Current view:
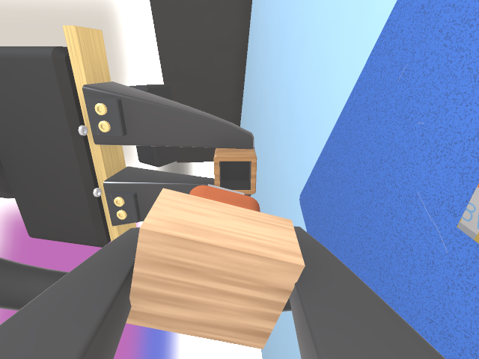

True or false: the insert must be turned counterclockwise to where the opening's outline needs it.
True
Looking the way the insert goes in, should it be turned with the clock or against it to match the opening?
Against it
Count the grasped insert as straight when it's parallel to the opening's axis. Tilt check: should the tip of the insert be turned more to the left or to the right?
left
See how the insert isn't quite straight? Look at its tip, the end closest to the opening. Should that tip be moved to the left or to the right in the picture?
Left
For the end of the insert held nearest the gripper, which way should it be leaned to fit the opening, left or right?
right
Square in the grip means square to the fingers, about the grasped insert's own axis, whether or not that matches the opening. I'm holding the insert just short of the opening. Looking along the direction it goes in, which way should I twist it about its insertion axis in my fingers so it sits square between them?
Counterclockwise
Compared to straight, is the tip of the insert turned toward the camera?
Yes
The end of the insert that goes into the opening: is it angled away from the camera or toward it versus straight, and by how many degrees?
Toward the camera, 1.6°
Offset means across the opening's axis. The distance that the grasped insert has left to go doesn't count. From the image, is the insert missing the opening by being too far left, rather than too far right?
Yes
